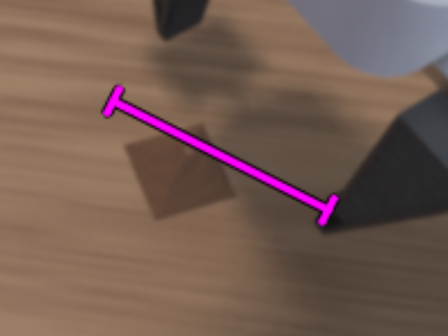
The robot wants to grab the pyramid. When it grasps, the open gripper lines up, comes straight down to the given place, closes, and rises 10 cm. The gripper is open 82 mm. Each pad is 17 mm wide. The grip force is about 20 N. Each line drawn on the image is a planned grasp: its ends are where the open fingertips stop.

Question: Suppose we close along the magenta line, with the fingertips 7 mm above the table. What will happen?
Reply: It slips out of the fingers as they lift.
